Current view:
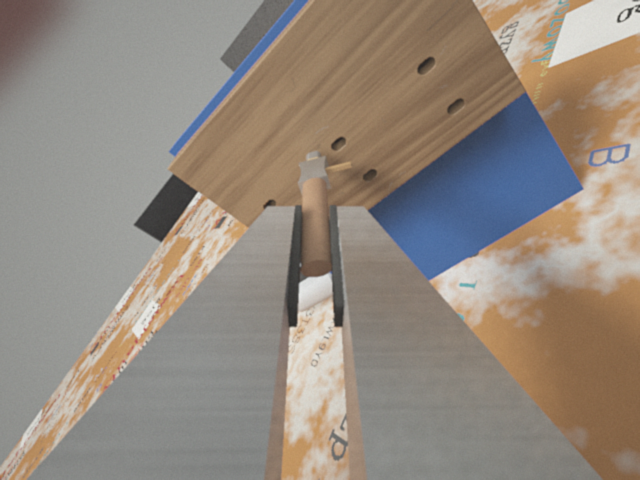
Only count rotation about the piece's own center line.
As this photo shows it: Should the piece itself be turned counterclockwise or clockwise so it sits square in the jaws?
clockwise
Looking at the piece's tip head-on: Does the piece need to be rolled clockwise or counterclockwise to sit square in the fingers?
counterclockwise
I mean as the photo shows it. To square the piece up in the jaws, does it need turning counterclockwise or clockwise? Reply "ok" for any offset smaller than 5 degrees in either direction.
clockwise
